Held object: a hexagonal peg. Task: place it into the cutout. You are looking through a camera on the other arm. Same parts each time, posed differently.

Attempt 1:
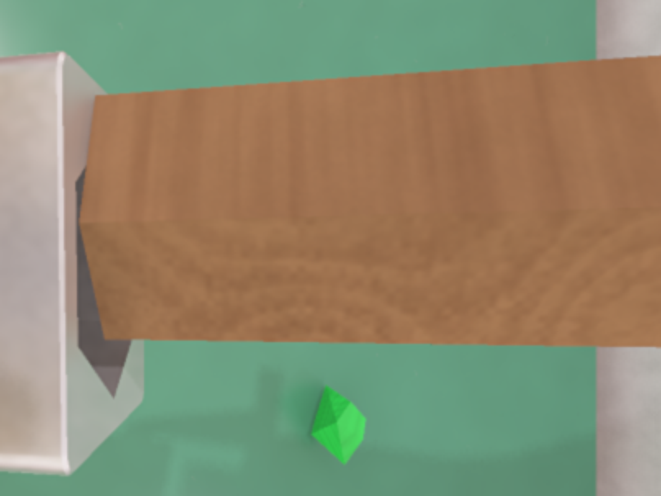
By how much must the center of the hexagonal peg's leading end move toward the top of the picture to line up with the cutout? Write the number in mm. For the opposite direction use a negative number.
-5.8
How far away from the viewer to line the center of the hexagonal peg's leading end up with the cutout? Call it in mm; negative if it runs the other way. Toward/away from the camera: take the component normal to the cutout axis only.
-2.3
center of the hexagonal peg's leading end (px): [116, 217]

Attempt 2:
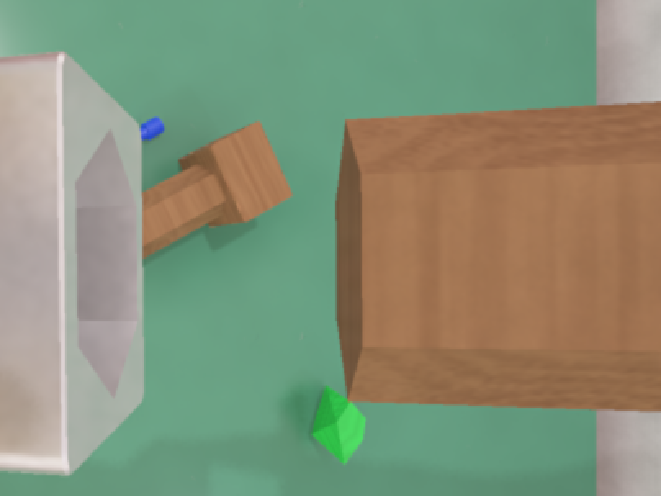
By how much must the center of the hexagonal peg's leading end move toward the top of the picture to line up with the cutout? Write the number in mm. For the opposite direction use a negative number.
0.0
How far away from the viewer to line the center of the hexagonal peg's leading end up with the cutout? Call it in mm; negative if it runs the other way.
0.0
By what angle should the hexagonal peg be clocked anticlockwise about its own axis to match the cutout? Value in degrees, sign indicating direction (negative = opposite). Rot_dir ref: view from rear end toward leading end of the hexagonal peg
0.0
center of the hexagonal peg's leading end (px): [346, 260]

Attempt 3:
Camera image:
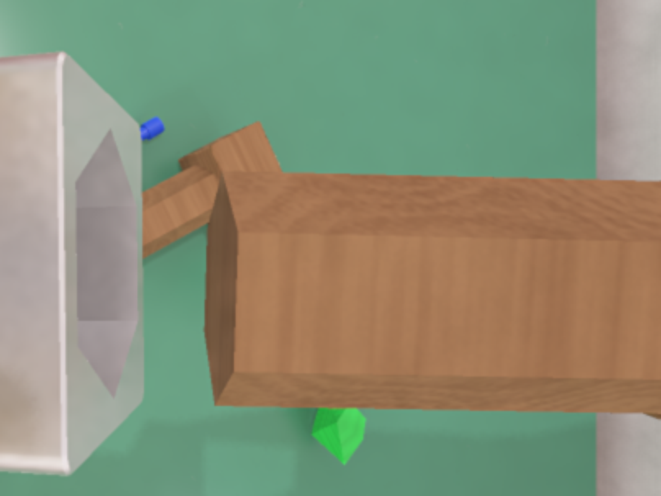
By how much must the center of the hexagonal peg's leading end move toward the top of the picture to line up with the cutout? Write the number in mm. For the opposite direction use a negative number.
3.5
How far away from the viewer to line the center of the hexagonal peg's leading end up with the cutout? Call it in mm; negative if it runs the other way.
-11.2
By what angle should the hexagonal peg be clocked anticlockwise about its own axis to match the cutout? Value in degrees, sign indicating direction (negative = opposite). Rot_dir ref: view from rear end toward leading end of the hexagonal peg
-3.5
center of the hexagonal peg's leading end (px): [218, 290]

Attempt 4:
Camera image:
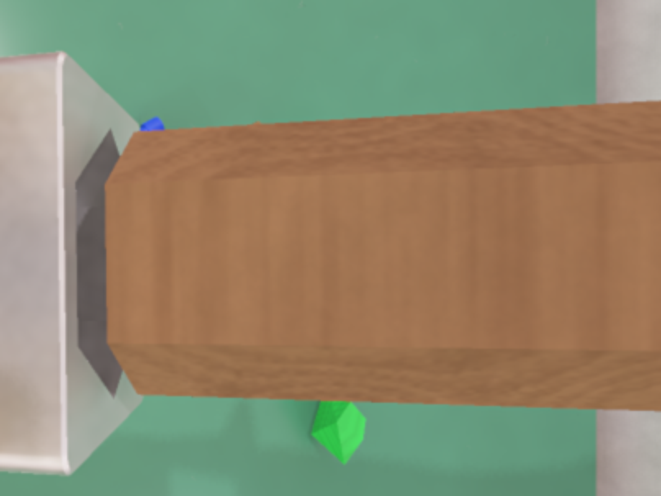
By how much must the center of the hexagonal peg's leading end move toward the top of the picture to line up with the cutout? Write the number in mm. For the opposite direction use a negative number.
0.0
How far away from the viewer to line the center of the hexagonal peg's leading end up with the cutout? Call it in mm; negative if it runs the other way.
0.2
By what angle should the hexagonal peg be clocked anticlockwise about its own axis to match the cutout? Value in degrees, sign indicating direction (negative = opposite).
0.0
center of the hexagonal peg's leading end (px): [135, 263]

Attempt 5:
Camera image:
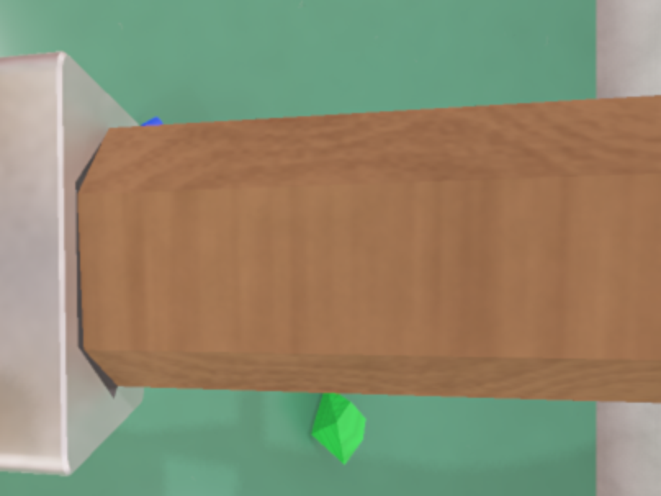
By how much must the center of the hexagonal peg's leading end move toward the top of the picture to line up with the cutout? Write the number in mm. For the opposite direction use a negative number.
-0.5
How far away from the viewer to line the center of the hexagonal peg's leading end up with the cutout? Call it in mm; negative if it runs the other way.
-0.2
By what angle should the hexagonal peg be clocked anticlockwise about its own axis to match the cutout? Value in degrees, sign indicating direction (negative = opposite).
-5.7
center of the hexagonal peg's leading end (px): [113, 260]

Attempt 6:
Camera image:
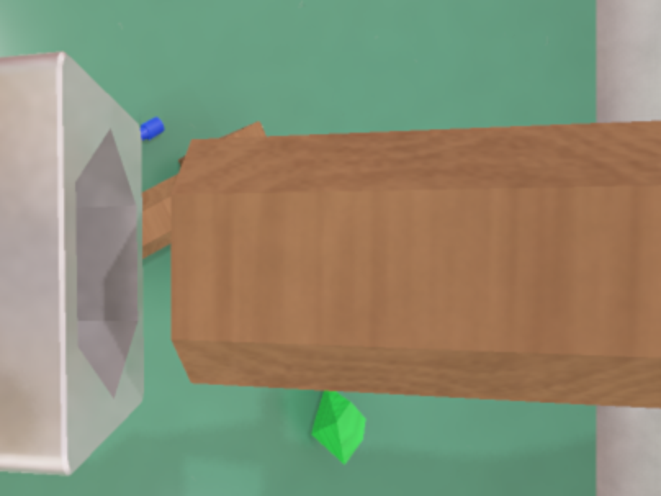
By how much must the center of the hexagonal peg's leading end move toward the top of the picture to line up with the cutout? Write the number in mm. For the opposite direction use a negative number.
0.0
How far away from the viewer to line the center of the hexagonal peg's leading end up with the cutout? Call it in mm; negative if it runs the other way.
-7.6
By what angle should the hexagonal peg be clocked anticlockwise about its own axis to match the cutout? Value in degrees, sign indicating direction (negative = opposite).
-2.2
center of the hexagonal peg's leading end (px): [191, 262]

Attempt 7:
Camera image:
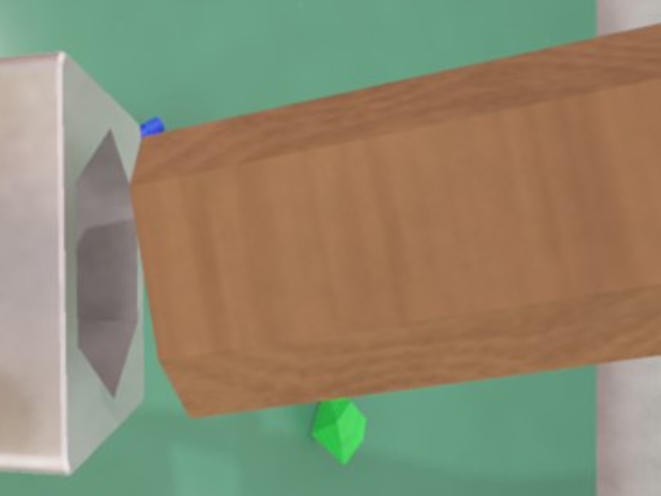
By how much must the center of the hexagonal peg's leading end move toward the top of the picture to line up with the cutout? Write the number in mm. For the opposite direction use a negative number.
1.5
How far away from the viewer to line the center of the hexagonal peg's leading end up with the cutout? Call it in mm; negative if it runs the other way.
5.7
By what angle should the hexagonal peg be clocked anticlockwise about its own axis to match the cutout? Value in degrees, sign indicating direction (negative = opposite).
2.1
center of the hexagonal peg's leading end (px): [165, 275]

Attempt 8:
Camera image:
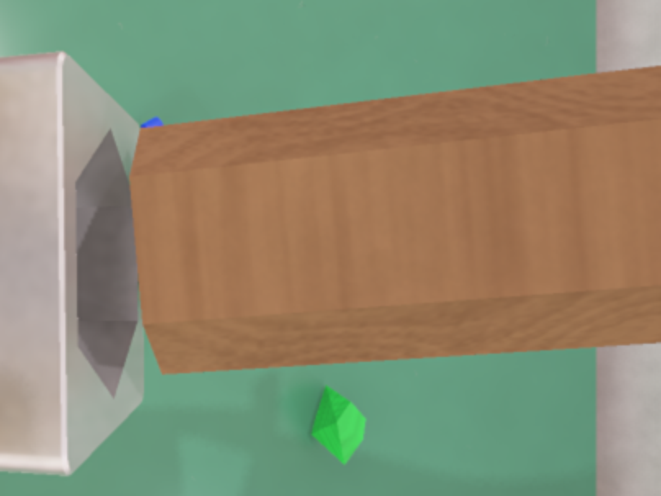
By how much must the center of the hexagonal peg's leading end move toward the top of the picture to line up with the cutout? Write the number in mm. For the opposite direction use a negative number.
-1.5
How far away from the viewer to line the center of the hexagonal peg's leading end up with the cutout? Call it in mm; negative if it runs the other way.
-5.3
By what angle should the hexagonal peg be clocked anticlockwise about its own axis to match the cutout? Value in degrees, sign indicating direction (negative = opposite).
-0.7
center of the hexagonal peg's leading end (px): [151, 251]
